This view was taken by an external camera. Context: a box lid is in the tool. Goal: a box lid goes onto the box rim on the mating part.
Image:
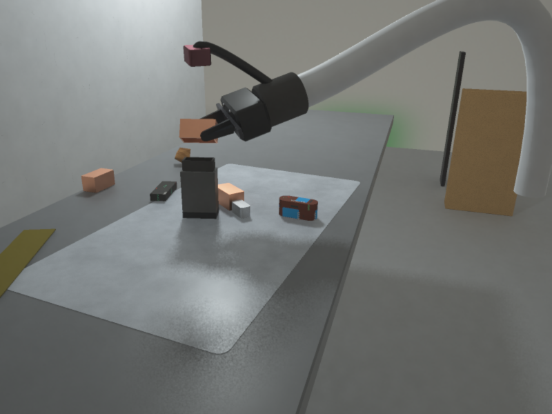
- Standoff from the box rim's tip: 28 mm
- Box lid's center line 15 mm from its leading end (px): (199, 130)
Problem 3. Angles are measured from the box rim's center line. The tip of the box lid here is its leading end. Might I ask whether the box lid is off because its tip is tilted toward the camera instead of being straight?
Yes
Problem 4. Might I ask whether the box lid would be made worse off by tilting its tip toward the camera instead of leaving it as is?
Yes
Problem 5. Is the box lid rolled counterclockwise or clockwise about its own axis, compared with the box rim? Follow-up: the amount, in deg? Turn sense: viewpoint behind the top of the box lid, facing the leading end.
1° clockwise
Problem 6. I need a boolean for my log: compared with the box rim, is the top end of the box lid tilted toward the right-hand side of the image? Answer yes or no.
yes
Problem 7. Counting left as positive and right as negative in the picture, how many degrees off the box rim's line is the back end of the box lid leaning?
-5°
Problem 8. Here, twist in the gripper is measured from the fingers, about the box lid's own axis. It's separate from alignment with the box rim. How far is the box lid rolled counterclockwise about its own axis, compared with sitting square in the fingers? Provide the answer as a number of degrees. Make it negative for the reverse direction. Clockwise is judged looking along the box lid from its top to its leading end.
-28
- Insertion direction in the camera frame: [-0.02, 0.93, 0.36]
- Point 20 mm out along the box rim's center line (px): (198, 146)
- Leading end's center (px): (198, 140)
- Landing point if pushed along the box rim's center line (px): (199, 158)
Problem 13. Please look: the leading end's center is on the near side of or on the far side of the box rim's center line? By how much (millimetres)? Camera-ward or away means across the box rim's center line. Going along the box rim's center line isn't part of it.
Hard to tell from this view: probably between 5 mm to the near side and 19 mm to the far side. I'd look again from closer, or from another side.
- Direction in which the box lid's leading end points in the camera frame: [-0.02, 0.99, -0.15]
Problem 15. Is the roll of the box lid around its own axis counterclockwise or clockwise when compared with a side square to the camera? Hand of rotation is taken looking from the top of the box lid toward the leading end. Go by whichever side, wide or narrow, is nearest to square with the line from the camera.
Clockwise
